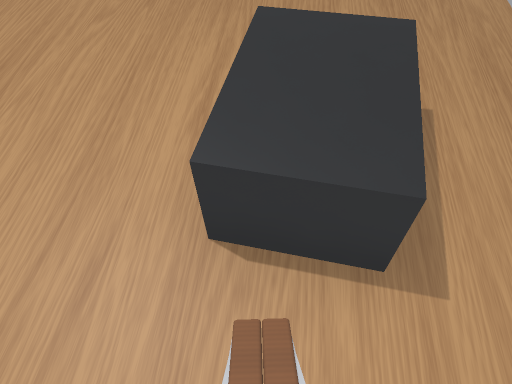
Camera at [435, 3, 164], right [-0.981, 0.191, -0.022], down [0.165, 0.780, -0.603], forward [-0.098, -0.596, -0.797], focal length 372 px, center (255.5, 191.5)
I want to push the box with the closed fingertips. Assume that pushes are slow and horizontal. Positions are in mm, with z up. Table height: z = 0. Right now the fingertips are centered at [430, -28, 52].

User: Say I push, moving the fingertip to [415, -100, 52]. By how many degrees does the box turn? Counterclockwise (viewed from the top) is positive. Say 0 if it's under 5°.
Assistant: -6
